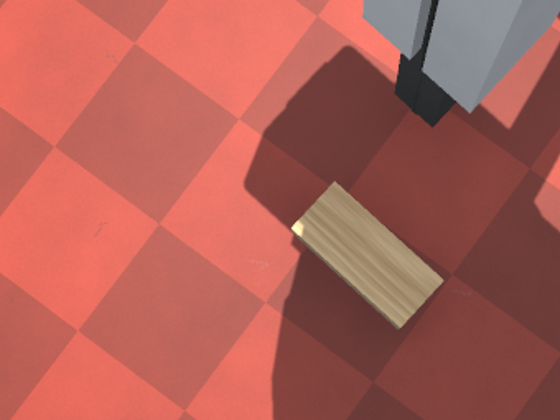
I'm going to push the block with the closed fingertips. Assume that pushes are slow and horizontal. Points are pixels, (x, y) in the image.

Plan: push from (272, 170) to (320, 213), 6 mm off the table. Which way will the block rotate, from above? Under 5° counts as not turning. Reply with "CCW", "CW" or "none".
none
